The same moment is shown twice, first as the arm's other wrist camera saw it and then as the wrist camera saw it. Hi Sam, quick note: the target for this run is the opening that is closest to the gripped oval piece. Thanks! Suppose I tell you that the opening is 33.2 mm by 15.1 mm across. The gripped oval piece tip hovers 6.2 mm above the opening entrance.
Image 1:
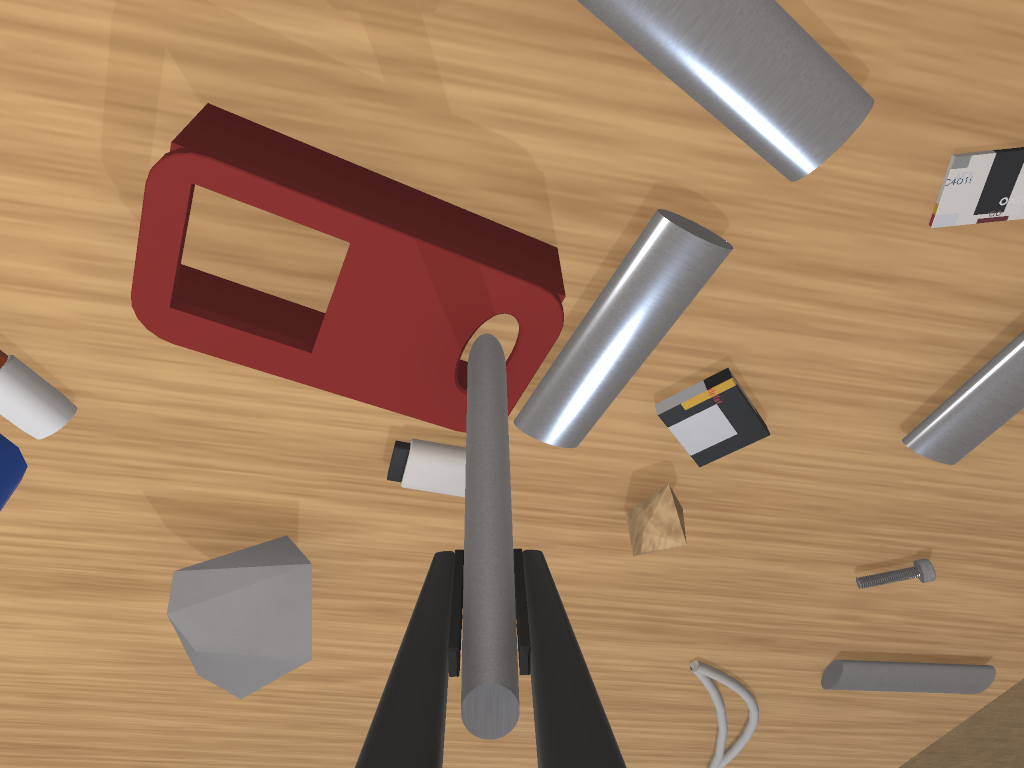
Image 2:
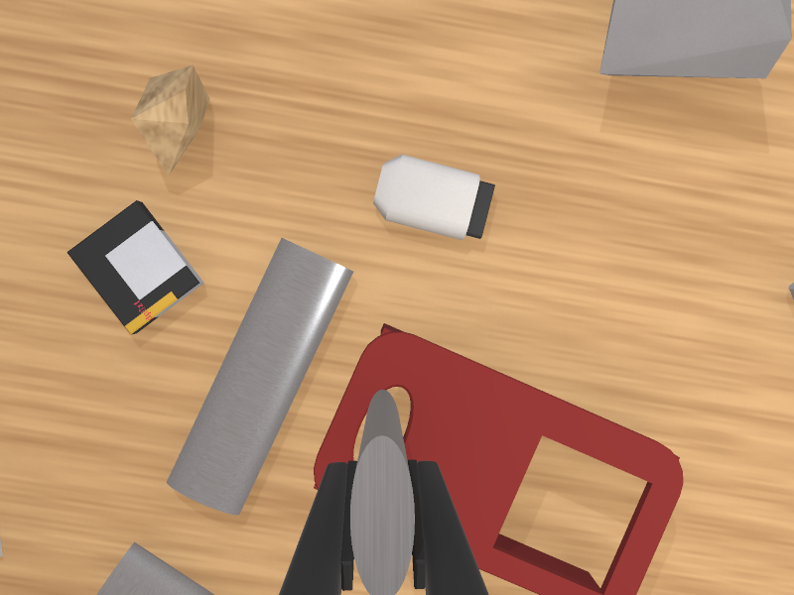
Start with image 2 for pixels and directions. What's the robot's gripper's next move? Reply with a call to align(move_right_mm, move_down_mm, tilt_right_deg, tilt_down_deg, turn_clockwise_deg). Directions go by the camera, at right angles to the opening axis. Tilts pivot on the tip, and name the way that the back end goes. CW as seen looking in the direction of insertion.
align(-0.3, 0.7, 0, 4, 24)
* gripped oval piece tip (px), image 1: (486, 370)
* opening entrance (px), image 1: (487, 356)
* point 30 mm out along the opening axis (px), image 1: (488, 422)
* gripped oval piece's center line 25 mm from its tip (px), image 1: (487, 431)
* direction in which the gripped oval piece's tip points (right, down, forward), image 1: [-0.03, -0.70, 0.71]
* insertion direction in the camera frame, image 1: [-0.03, -0.65, 0.76]
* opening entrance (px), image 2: (382, 433)
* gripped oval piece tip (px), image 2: (382, 435)
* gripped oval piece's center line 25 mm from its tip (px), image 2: (382, 448)
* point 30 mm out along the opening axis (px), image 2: (382, 455)
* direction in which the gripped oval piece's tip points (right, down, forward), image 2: [-0.03, 0.06, 1.00]
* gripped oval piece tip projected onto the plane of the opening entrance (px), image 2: (382, 431)
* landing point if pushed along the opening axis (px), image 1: (486, 358)
